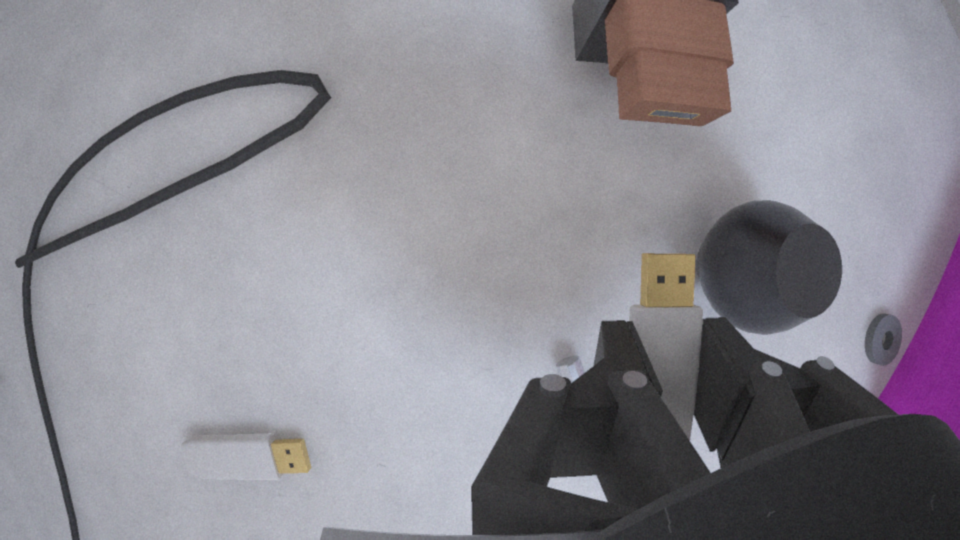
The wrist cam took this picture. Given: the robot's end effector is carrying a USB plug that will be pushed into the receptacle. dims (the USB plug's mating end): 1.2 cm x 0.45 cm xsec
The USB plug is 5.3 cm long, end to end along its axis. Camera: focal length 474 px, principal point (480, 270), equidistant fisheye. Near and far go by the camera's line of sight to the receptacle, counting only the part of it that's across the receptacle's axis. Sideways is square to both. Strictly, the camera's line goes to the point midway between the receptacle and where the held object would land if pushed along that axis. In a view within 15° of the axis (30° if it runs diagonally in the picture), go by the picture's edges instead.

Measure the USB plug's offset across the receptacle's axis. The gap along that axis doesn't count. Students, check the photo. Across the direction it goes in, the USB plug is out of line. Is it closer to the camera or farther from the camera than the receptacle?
Closer
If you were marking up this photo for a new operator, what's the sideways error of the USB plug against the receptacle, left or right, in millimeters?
Left, 2.4 mm
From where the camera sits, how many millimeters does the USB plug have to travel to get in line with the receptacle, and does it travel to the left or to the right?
2.4 mm, to the right
